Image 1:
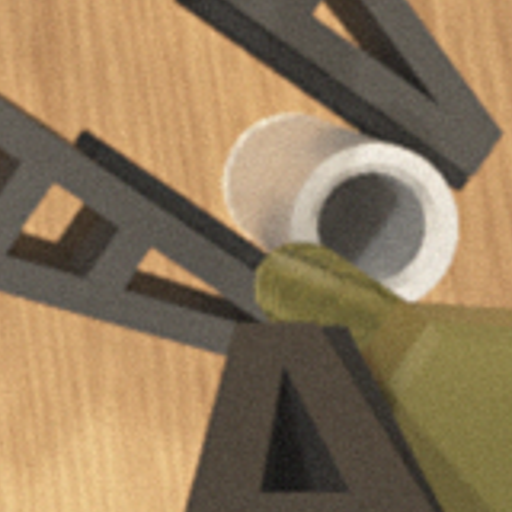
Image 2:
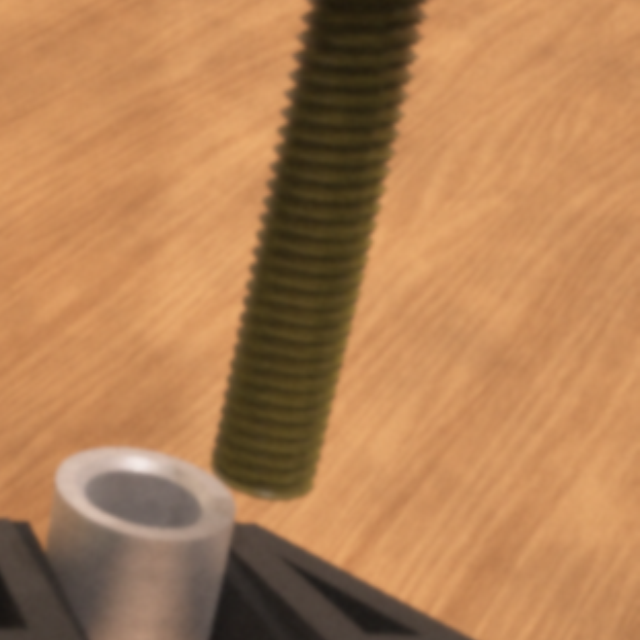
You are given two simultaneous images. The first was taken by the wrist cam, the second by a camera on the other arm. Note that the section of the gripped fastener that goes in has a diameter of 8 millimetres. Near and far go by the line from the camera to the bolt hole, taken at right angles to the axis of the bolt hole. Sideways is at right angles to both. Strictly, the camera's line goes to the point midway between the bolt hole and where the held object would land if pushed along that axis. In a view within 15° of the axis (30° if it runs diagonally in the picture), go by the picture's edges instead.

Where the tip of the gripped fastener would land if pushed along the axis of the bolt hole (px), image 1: [290, 278]
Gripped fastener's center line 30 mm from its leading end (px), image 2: [342, 107]
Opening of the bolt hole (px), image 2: [144, 490]
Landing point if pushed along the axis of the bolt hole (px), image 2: [251, 515]
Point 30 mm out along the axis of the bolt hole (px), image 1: [491, 293]
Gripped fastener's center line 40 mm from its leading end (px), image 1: [448, 404]
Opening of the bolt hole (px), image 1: [374, 228]
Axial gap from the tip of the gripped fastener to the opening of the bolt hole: 4 mm
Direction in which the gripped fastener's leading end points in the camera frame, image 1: [-0.03, -0.04, 1.00]

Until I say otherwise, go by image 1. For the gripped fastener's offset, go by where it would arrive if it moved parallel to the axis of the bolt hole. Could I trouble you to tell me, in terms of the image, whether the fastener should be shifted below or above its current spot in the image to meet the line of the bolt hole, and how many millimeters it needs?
Above, 4 mm
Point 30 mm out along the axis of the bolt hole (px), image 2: [206, 143]
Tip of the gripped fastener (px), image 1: [300, 285]
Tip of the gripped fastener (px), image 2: [260, 476]
